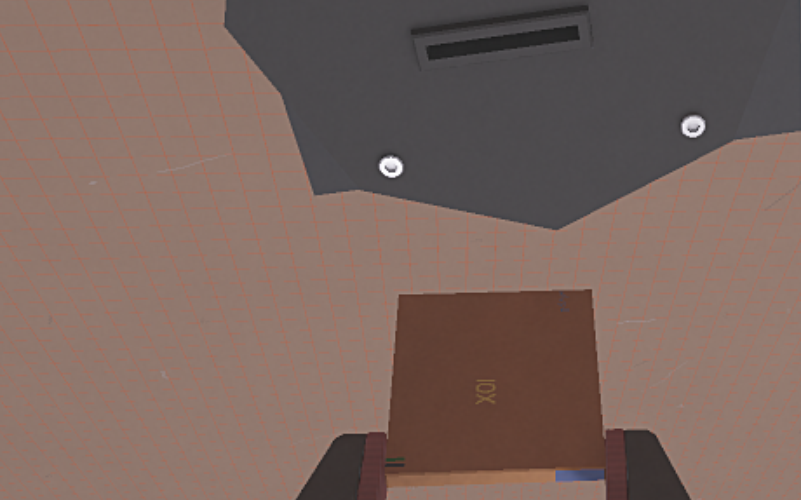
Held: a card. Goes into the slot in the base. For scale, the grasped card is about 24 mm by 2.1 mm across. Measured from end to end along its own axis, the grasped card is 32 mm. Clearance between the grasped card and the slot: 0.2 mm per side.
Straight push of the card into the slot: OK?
No. Roll the card 8° counterclockwise, as seen from its tail end. Then guide it straight in.
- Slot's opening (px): [502, 42]
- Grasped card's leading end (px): [495, 297]
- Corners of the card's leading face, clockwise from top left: [398, 293], [591, 288], [591, 301], [400, 307]
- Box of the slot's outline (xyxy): [425, 24, 579, 60]
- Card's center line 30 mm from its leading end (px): [496, 465]
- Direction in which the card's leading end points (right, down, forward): [-0.06, -0.72, 0.69]
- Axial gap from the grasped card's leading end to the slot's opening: 65.4 mm
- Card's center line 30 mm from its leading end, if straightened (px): [491, 466]
